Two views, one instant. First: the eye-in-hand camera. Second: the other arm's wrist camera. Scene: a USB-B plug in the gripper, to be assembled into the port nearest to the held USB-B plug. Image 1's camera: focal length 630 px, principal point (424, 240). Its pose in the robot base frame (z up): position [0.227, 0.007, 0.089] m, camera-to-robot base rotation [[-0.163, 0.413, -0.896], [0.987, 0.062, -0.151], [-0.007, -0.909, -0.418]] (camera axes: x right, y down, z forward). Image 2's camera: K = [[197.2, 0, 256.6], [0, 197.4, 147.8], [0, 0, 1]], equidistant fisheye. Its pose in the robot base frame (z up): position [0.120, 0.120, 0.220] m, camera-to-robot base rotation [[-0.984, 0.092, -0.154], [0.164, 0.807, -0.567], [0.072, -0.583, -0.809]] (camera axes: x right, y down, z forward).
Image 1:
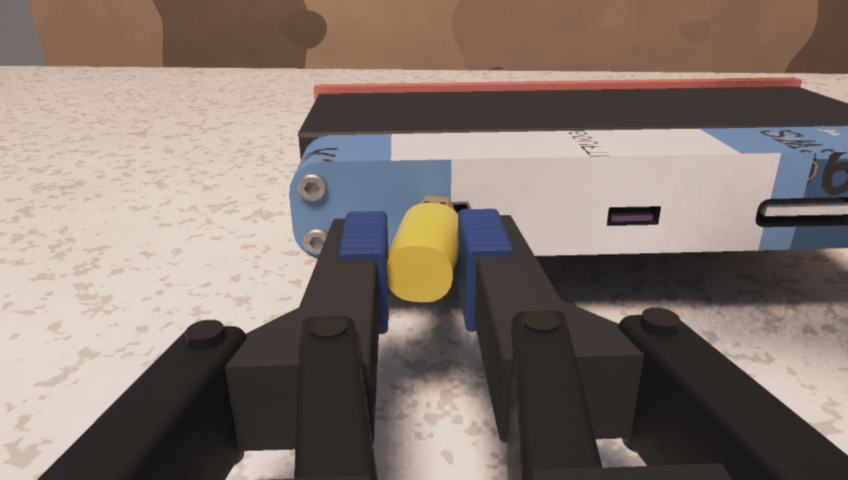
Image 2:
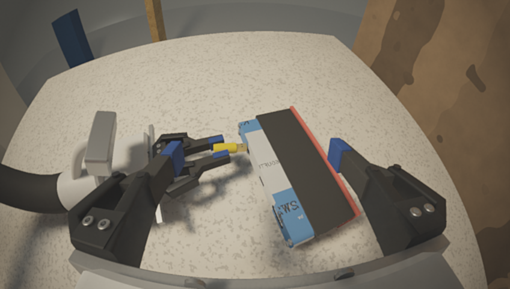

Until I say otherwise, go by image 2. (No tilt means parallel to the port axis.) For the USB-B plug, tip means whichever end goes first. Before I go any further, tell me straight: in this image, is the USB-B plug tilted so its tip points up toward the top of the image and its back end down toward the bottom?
No
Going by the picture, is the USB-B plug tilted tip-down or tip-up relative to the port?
tip-down
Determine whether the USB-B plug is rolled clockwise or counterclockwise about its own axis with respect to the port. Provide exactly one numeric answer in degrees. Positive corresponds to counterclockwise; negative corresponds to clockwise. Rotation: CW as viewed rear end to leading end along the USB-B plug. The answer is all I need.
-2
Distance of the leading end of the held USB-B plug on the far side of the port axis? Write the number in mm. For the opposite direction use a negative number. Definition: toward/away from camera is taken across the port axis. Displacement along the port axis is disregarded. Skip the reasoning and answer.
0
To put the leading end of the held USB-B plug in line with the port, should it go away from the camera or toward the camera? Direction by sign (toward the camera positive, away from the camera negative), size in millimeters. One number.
0
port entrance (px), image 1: (453, 220)
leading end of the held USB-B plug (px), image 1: (436, 211)
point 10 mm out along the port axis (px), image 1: (457, 238)
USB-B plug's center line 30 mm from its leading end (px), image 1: (423, 258)
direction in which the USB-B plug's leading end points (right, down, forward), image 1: [0.10, -0.32, 0.94]
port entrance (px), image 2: (248, 150)
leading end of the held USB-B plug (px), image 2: (246, 146)
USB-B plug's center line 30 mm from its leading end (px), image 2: (220, 149)
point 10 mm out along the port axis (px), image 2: (239, 152)
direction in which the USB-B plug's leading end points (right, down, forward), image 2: [0.96, -0.08, 0.27]
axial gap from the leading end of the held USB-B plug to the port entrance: 1 mm
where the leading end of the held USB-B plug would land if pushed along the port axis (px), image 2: (247, 146)
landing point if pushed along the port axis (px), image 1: (436, 210)
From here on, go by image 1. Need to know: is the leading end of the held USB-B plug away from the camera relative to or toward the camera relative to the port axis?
toward
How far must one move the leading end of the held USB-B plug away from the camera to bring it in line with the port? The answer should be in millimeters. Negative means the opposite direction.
3
